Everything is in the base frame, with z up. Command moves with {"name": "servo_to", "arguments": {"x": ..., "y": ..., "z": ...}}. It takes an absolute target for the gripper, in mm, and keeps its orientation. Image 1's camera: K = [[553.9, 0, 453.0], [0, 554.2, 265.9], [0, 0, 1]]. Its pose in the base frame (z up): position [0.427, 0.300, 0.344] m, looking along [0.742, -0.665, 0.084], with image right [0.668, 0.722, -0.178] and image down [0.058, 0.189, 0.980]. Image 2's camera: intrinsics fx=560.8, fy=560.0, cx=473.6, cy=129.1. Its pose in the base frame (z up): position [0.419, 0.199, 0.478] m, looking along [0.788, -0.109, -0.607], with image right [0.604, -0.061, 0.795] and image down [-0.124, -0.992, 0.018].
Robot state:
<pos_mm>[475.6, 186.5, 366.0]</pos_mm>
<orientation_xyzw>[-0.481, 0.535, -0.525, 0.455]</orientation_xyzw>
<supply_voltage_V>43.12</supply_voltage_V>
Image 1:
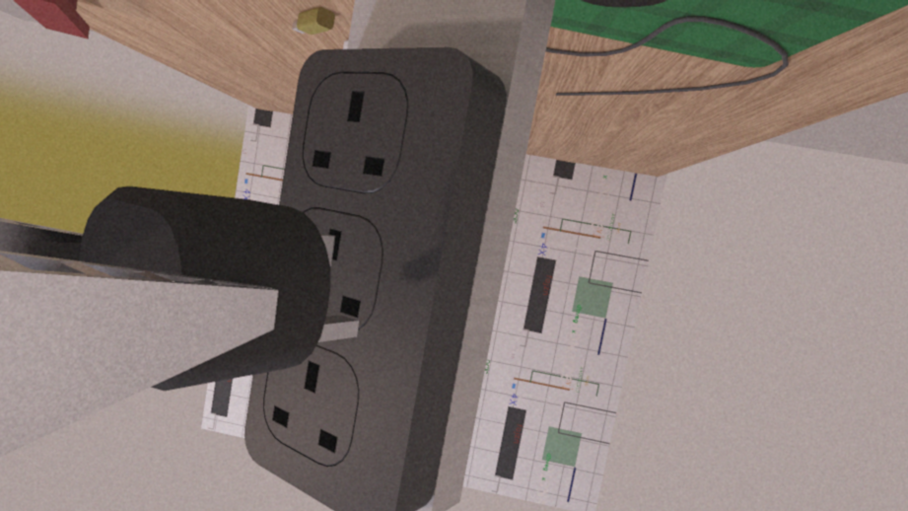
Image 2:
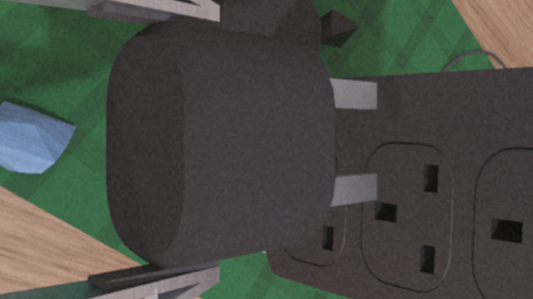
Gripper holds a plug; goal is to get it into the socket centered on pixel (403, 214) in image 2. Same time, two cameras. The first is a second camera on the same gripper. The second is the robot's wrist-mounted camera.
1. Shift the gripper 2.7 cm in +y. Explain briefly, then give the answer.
Now at [475.6, 186.5, 366.0]
Move by [0.0, 27.0, 0.0]
x: 475.6 + 0.0 = 475.6
y: 186.5 + 27.0 = 213.5
z: 366.0 + 0.0 = 366.0
So: {"name": "servo_to", "arguments": {"x": 475.6, "y": 213.5, "z": 366.0}}
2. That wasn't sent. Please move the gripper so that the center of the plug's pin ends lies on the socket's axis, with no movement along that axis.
{"name": "servo_to", "arguments": {"x": 472.2, "y": 166.4, "z": 366.7}}
